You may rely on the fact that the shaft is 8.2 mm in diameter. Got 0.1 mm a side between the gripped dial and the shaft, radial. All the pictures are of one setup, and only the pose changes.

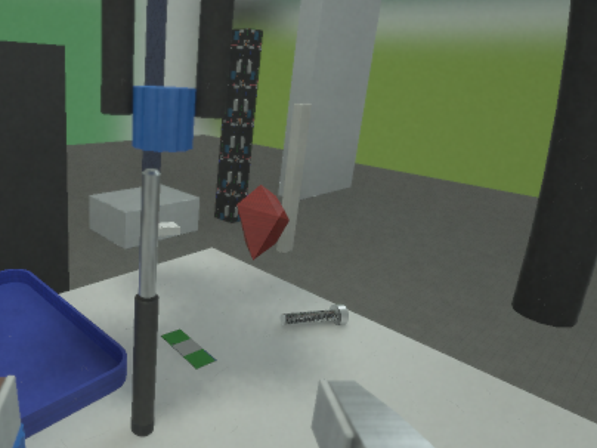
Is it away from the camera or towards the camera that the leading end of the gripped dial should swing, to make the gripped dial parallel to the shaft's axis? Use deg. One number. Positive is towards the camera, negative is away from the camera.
0

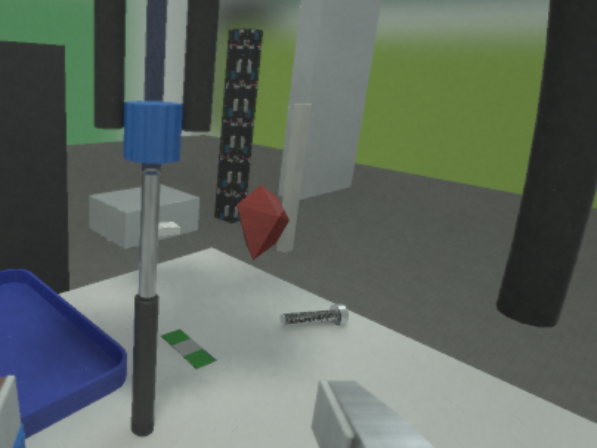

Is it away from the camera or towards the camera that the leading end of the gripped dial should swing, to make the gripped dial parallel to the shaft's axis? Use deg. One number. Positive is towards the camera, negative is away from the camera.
0
